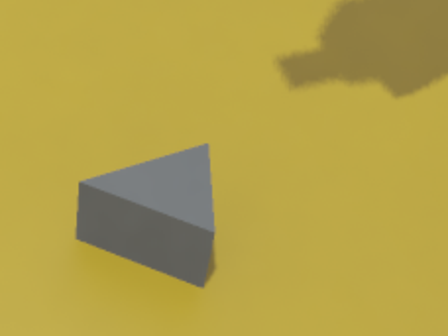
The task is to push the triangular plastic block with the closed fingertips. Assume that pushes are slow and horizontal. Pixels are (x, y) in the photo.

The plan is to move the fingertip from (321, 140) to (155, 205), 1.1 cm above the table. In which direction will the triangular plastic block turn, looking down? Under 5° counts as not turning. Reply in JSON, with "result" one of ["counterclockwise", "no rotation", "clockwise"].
{"result": "counterclockwise"}
